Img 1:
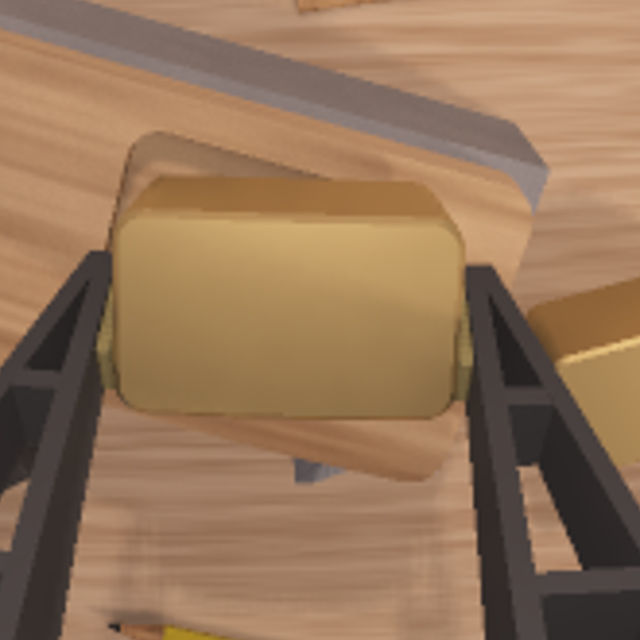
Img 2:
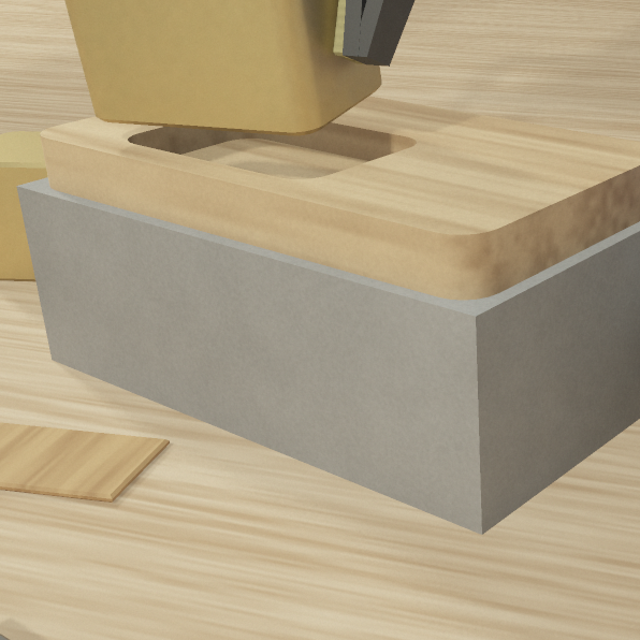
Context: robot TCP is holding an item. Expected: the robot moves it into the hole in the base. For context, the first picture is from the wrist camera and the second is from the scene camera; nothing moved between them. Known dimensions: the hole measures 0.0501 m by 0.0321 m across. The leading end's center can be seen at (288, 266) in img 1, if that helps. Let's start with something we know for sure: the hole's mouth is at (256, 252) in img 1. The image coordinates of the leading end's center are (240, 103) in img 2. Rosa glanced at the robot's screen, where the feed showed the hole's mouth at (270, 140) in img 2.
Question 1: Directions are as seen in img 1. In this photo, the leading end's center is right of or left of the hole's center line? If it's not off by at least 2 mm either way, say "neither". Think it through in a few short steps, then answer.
Leading end at (288, 266), hole at (256, 252)
Gap along the axis ≈ 6.5 mm
Pushed straight in, it lands at (290, 253)
Its miss has a component of 33.4 px right
Scale that way ≈ 5.96 px/mm
Offset = 33.4 / 5.96 = 5.6 mm
Answer: Right
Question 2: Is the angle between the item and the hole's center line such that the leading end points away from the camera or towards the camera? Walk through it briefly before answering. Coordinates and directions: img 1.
If it were straight, the item would be seen about 21° from end-on
It's seen about 15° from end-on
Its rear end leans 21 - 15 = 6° towards the camera, so its leading end points away from the camera
Answer: Away
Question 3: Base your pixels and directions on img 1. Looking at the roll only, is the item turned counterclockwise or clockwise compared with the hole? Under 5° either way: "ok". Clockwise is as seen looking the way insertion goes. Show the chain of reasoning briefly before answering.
Across its leading end, its midline runs from (148, 261) to (429, 269)
Matched to the hole, that would run from (152, 228) to (423, 302)
So it's rolled about 14° counterclockwise
Answer: Counterclockwise
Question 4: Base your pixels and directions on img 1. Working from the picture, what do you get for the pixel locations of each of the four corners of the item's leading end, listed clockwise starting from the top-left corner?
(148, 178), (433, 186), (425, 348), (149, 341)
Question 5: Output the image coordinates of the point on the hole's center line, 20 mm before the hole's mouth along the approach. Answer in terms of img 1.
(247, 297)
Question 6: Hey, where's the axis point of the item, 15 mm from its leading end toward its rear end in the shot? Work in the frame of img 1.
(287, 292)
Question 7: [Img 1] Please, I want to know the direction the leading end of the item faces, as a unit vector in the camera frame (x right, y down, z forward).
[-0.04, -0.08, 1.00]
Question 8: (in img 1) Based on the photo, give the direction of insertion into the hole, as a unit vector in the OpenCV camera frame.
[-0.01, -0.18, 0.98]
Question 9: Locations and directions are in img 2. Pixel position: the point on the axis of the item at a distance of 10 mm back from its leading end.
(229, 49)
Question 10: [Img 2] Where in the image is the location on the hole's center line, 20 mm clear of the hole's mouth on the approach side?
(259, 29)
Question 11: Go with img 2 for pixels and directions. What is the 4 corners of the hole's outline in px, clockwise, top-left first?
(114, 139), (243, 105), (429, 141), (304, 183)
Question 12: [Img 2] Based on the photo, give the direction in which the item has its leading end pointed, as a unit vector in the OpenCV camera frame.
[0.07, 0.85, 0.52]
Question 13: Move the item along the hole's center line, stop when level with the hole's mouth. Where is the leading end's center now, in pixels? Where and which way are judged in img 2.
(244, 137)
